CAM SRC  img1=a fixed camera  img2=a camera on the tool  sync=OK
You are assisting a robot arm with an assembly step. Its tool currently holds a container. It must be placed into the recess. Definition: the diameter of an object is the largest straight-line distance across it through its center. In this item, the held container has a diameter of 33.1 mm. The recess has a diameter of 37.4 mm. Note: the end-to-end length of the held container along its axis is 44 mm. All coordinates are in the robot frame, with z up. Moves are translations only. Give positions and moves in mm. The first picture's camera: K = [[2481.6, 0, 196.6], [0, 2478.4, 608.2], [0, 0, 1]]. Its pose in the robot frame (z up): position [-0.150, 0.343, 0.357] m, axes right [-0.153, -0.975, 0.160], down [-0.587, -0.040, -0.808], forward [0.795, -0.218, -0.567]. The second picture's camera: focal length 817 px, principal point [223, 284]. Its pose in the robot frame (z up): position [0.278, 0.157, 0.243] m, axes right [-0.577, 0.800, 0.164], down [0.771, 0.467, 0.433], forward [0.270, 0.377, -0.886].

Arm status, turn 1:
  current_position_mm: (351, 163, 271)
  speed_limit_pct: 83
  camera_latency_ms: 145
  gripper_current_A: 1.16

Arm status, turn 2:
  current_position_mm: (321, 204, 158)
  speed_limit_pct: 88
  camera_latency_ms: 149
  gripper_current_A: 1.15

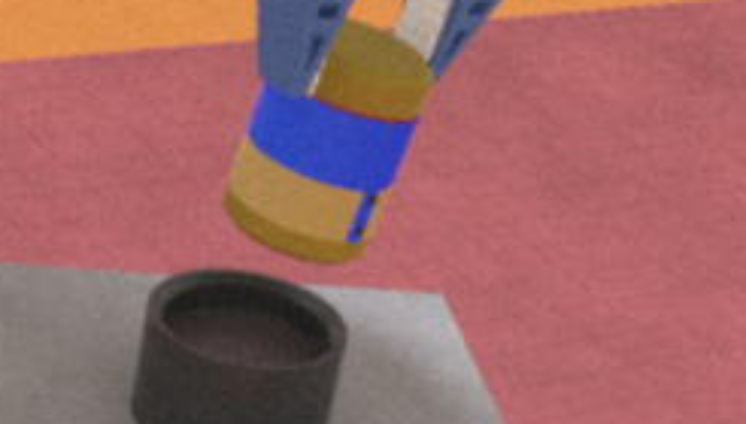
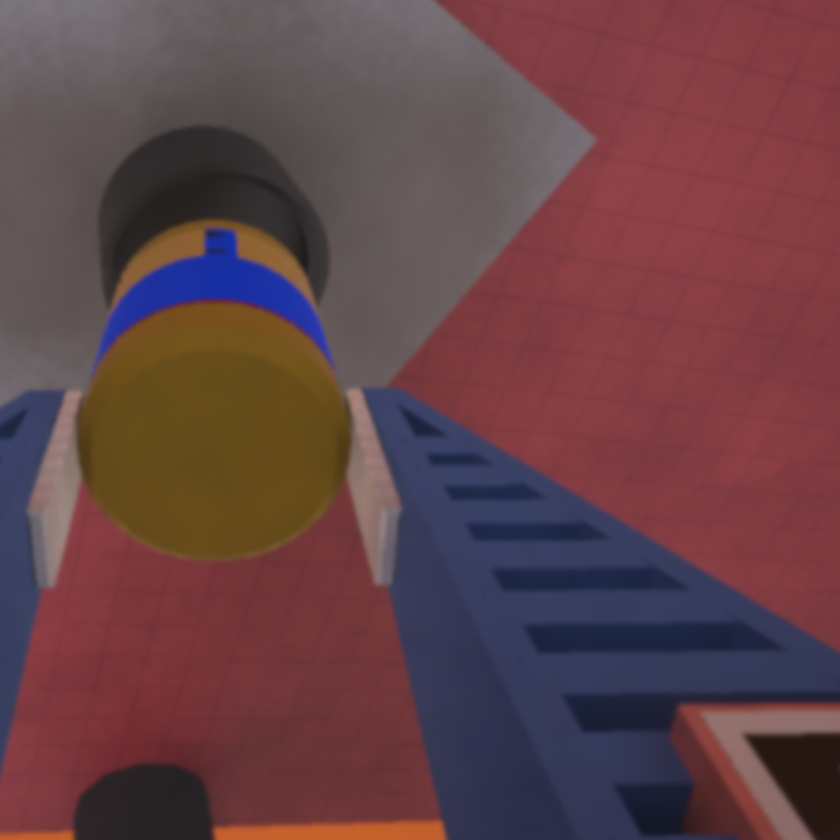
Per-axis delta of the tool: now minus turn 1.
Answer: (-30, 41, -113)
